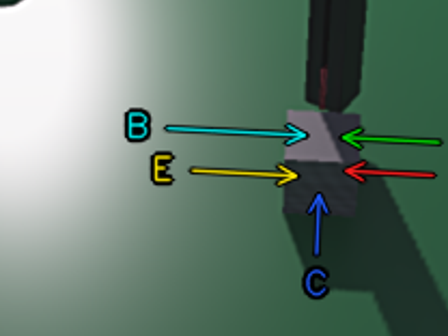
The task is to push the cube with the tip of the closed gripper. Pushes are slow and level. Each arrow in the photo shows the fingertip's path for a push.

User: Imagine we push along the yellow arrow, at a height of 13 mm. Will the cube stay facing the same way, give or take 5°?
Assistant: No.
